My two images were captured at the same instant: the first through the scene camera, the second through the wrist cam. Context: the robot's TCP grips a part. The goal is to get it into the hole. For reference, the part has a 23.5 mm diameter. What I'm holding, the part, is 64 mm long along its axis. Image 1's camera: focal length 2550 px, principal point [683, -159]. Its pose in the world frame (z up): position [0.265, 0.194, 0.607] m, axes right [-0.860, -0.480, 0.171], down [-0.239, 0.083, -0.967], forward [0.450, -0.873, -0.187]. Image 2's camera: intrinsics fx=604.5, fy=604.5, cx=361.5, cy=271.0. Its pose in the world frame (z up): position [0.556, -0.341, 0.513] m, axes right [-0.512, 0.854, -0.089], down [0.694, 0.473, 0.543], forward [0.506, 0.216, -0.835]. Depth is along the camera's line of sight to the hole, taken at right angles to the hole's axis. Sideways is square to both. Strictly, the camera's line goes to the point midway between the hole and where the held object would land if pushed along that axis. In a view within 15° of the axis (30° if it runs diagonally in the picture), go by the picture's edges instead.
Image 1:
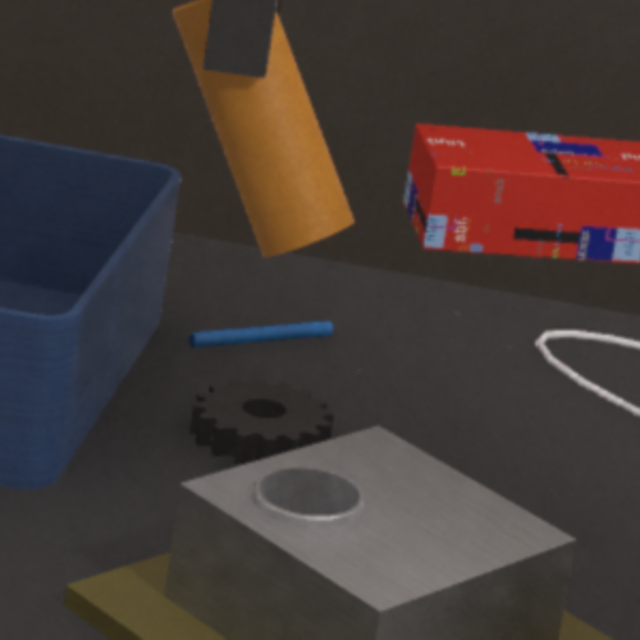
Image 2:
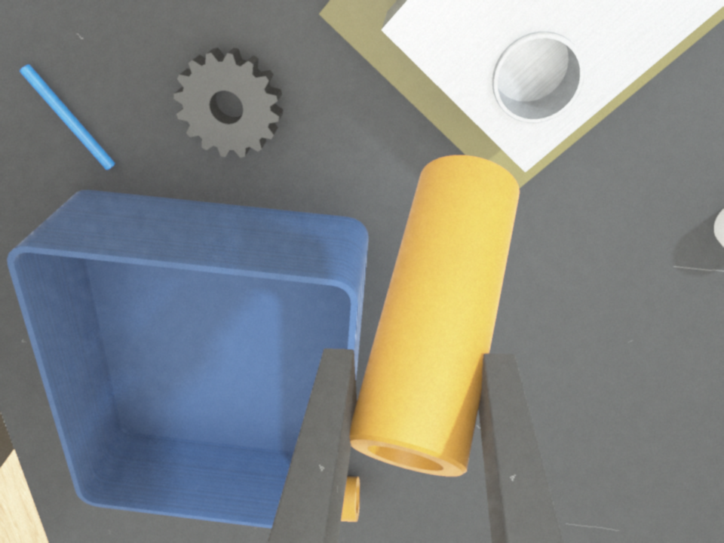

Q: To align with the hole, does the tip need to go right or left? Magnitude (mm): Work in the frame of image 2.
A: Right, 25.2 mm
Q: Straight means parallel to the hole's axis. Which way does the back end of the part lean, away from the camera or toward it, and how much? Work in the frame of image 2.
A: Away from the camera, 24 degrees.
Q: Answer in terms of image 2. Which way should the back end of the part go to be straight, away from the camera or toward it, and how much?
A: Toward the camera, 24 degrees.
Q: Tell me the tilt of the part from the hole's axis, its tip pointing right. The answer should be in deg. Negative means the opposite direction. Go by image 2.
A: 22
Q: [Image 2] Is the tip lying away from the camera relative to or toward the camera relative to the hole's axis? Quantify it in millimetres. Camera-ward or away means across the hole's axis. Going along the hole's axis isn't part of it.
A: Away, 0.5 mm
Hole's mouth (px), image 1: [309, 491]
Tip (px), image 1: [308, 238]
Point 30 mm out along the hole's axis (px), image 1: [327, 375]
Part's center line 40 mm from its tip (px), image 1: [251, 85]
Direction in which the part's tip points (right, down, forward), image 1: [0.35, 0.94, 0.00]
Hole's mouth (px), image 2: [538, 80]
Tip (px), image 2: [468, 187]
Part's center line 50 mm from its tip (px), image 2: [421, 388]
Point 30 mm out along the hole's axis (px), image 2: [556, 112]
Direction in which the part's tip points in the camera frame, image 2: [0.26, -0.87, 0.43]
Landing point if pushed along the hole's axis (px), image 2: [458, 112]
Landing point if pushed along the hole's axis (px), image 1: [277, 444]
